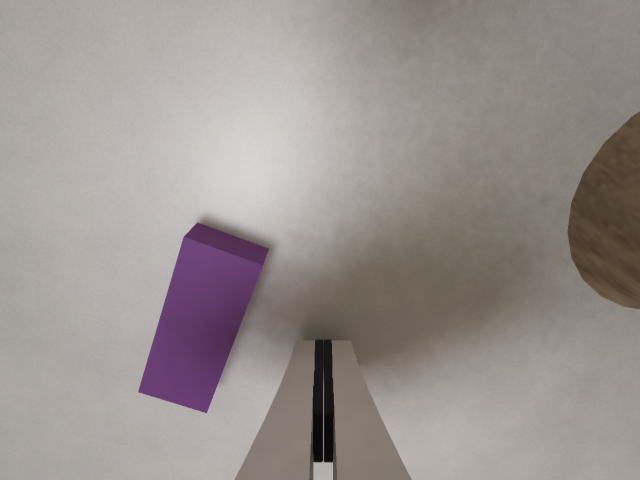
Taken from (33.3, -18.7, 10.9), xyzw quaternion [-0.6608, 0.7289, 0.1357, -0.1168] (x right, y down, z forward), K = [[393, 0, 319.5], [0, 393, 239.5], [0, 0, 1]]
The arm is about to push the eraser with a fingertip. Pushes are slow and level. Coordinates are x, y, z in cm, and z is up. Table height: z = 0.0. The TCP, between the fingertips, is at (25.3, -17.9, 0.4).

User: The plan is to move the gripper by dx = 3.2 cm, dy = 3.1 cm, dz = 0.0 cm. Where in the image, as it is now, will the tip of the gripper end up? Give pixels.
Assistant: (209, 280)

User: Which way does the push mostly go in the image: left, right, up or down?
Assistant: left

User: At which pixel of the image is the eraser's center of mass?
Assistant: (202, 321)

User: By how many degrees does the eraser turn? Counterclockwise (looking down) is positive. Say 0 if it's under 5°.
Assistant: 23
